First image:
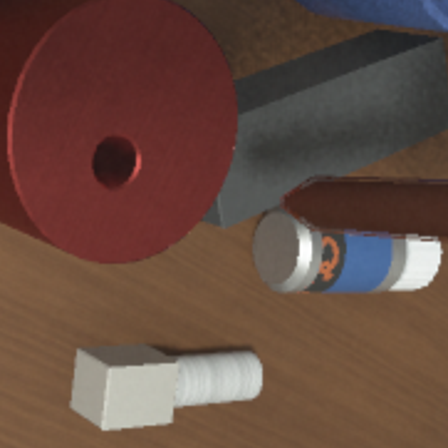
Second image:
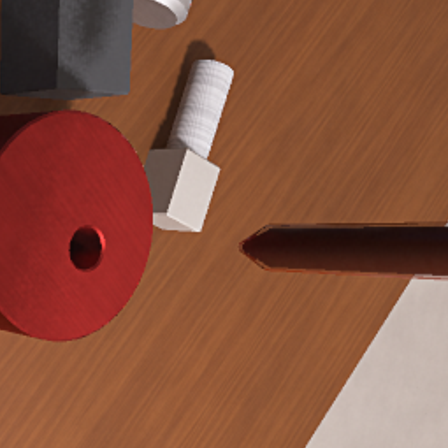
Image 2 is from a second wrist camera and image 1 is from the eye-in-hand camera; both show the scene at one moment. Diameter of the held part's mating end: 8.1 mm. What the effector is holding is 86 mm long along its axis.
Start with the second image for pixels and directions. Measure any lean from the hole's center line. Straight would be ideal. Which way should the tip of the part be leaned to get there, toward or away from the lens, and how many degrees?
Toward the lens, 9°

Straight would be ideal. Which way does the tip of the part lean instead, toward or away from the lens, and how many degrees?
Away from the lens, 9°

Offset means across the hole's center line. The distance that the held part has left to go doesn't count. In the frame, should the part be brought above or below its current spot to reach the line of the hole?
Below

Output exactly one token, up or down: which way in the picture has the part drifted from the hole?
up
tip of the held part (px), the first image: (284, 202)
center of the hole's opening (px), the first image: (116, 161)
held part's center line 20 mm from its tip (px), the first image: (379, 207)
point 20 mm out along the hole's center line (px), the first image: (182, 181)
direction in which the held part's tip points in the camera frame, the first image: [-0.43, -0.12, 0.89]
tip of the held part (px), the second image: (242, 246)
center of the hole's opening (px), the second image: (87, 248)
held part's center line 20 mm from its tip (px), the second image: (327, 248)
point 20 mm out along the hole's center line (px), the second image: (152, 255)
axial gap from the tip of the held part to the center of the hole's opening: 42 mm
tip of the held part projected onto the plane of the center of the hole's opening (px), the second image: (87, 234)
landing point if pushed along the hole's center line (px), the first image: (130, 156)

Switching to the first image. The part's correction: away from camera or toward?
Toward the camera.
